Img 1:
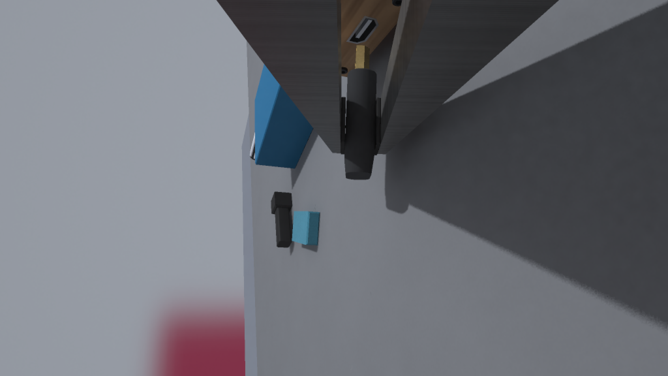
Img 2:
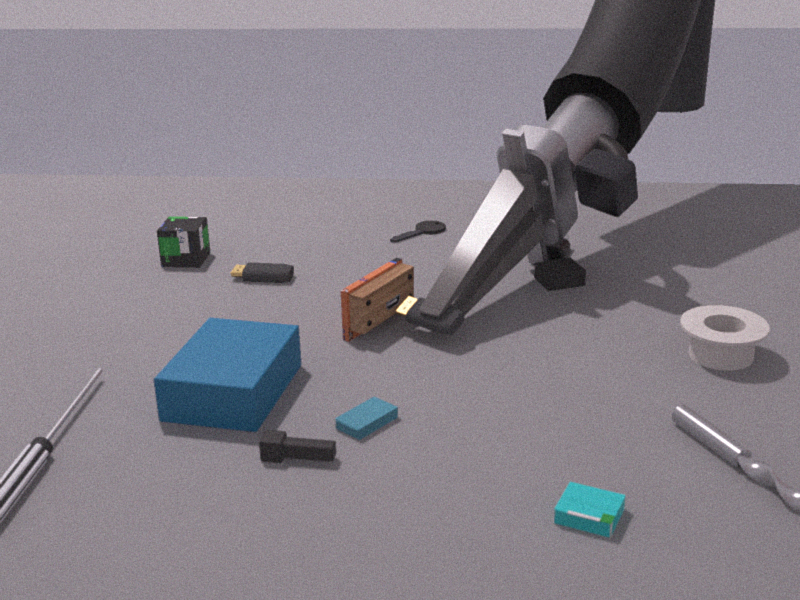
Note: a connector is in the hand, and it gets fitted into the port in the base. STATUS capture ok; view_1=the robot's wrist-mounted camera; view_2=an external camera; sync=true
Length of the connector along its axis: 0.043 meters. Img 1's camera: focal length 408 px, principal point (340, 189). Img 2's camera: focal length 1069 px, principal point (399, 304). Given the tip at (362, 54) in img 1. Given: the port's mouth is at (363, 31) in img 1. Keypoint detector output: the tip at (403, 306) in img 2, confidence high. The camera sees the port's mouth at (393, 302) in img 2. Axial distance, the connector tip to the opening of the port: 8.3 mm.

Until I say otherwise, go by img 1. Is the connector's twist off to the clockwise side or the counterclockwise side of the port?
counterclockwise

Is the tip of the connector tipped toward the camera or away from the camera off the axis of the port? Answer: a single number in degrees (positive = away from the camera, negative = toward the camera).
-5
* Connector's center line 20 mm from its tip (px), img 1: (360, 110)
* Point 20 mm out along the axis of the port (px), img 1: (363, 84)
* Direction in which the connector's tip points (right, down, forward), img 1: [0.04, -0.99, 0.12]
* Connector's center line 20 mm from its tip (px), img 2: (427, 314)
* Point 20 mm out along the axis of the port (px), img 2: (419, 309)
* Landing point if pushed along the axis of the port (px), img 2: (392, 303)
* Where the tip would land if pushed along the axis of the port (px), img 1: (362, 32)
